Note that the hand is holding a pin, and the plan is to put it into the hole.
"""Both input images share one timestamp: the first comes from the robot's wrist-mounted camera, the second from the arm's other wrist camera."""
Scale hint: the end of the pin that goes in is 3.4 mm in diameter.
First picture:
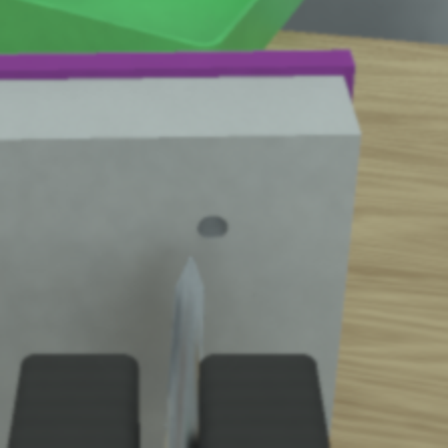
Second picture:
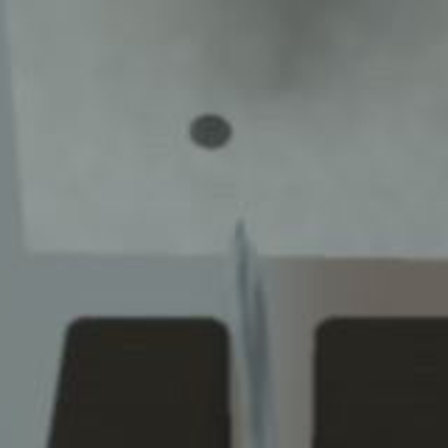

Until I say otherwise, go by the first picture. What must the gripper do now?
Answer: Swing the pin's tail end 5° right, pivoting on its leading end. Shift the pin 2.9 mm right and 3.1 mm away from the camera. Then push it straight in.
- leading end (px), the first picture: (191, 258)
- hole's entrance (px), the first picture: (212, 227)
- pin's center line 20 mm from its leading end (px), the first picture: (183, 400)
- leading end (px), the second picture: (240, 222)
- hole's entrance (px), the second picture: (210, 131)
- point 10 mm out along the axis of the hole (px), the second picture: (202, 206)
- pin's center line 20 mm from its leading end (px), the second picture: (251, 408)
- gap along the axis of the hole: 8.5 mm
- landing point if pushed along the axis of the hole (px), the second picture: (244, 158)
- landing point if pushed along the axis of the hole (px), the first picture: (188, 210)
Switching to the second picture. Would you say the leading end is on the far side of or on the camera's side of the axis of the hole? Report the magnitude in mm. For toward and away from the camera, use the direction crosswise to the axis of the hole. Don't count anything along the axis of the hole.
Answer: far side, 2.7 mm
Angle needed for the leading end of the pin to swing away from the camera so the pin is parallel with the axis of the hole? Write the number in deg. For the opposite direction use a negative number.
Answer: -1
